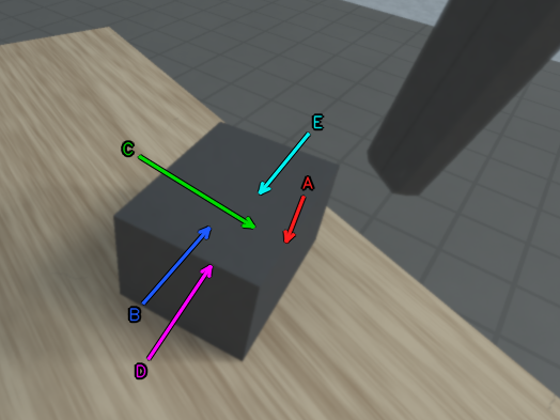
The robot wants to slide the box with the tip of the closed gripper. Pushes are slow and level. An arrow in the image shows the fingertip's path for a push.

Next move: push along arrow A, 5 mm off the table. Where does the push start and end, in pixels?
From (303, 197) to (286, 241)

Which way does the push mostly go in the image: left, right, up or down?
down

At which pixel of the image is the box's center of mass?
(230, 229)

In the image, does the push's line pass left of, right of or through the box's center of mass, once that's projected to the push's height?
Right of it

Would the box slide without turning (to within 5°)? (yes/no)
no
